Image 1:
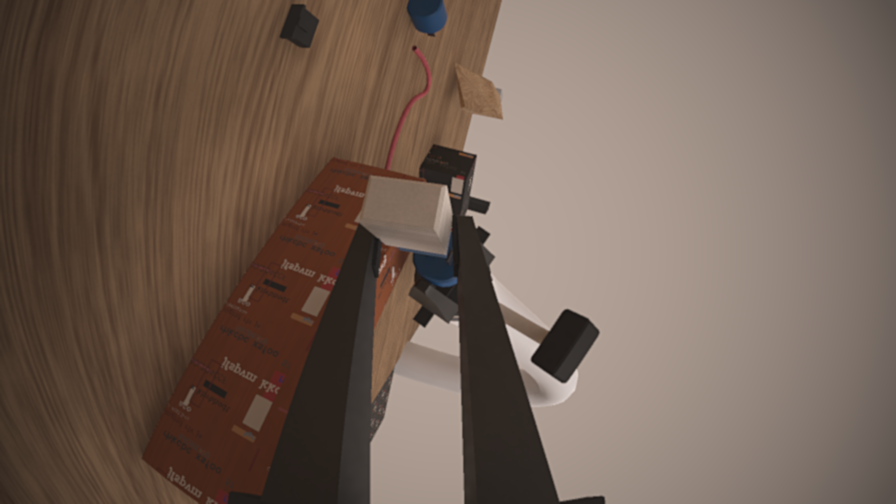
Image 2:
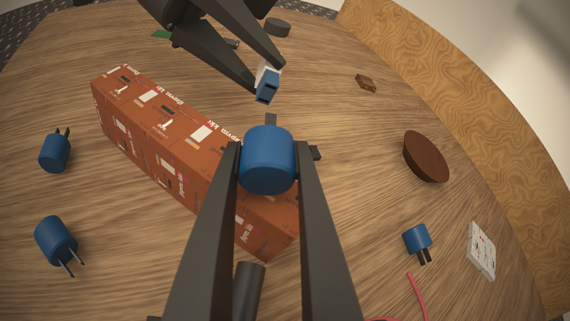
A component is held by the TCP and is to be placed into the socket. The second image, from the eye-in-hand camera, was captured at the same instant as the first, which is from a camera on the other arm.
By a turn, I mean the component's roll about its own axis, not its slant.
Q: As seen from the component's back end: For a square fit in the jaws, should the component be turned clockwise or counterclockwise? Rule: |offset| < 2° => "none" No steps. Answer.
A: counterclockwise

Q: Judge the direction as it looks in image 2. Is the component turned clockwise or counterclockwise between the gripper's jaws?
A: clockwise

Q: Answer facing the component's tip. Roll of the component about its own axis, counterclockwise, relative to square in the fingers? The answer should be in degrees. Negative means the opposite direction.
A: +12
